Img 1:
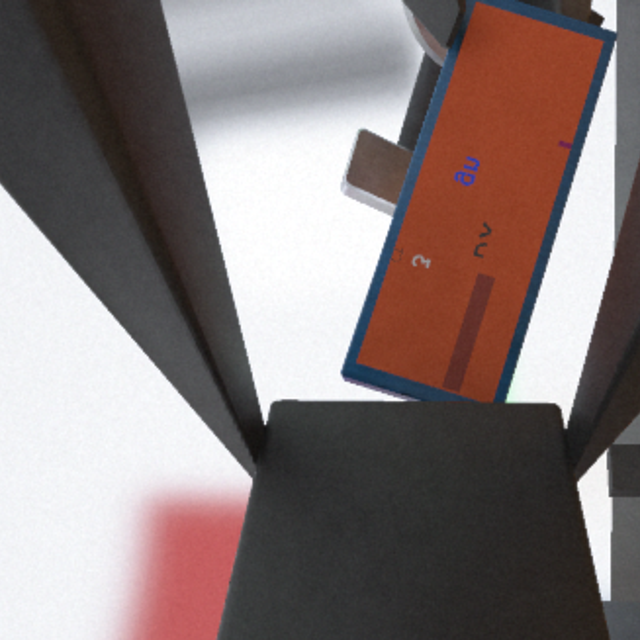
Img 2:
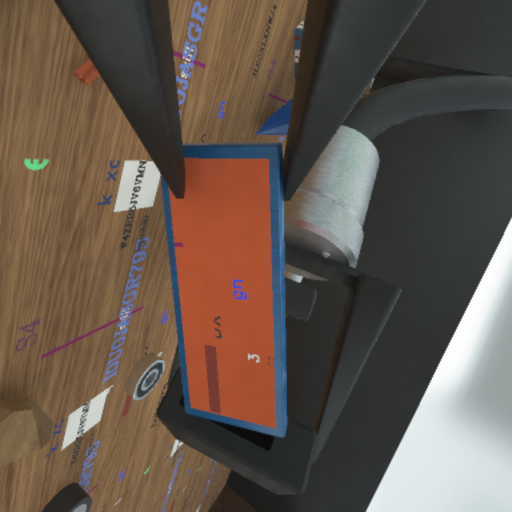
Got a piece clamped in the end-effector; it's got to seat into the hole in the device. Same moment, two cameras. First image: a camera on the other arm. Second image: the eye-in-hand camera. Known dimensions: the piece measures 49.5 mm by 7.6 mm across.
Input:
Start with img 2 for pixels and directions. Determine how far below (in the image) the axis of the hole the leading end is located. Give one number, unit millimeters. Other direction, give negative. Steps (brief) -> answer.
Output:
Leading end at [234, 419], hole at [226, 417]
Gap along the axis ≈ 10.3 mm
Pushed straight in, it lands at [234, 422]
Its miss has a component of 4.8 px down in the image
Scale that way ≈ 2.36 px/mm
Offset = 4.8 / 2.36 = 2.0 mm
Answer: 2.0
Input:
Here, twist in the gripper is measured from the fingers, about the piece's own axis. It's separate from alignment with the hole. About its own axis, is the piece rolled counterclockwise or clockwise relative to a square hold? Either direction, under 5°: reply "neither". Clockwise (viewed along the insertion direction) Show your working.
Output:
Across its leading end, its midline runs from [189, 408] to [284, 431]
Square in the fingers, that would run from [184, 422] to [284, 416]
So it's rolled about 19° clockwise
Answer: clockwise
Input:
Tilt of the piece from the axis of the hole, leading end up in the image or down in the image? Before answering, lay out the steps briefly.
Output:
Leading end at [234, 419]
50 mm back along its center line: [229, 328]
If it were straight, that would be at [237, 396]
The difference has a component of 74.3 px up in the image
At about 2.63 px/mm, that's 74.3 / 2.63 = 28.3 mm
Its tail end leans asin(28.3 / 50) = 34° that way, so its leading end points down in the image
Answer: down
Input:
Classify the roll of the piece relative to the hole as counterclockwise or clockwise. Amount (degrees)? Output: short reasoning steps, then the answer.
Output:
Across its leading end, its midline runs from [189, 408] to [284, 431]
Matched to the hole, that would run from [191, 404] to [283, 436]
So it's rolled about 5° counterclockwise
Answer: 5° counterclockwise
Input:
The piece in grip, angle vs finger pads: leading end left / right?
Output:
right
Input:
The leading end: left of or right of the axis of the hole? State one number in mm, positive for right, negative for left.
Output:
4.3
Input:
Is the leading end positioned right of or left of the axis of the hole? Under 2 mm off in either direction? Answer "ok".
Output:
right
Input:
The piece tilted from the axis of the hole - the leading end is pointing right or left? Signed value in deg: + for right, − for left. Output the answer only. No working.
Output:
4
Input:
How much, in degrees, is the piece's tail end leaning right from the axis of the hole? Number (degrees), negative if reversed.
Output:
-4
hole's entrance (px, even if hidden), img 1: [434, 428]
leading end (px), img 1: [418, 402]
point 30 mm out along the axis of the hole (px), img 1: [433, 357]
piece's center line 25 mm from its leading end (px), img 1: [443, 325]
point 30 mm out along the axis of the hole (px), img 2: [226, 406]
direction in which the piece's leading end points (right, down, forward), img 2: [0.04, 0.97, 0.25]
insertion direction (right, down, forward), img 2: [-0.04, 0.66, 0.75]
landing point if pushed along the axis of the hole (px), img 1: [418, 428]
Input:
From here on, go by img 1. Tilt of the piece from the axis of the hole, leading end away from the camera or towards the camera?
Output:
away
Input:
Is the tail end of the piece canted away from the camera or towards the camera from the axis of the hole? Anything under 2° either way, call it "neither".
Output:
towards
